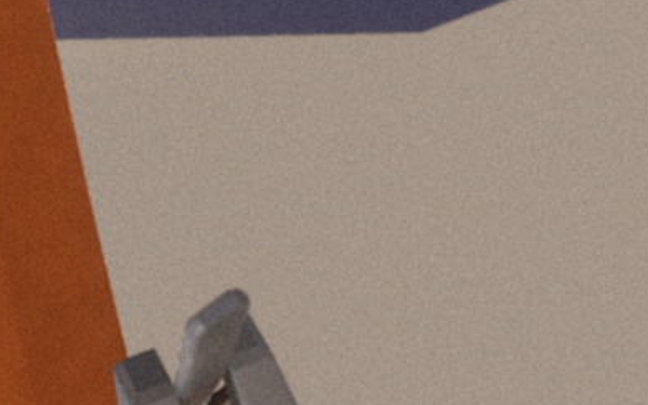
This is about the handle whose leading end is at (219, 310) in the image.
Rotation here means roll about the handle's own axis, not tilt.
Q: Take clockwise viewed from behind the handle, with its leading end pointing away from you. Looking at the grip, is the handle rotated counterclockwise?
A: No
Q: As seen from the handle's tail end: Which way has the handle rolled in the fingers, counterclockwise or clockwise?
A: Clockwise
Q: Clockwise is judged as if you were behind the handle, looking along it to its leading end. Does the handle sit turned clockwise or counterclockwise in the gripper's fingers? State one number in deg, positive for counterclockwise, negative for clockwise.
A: -16
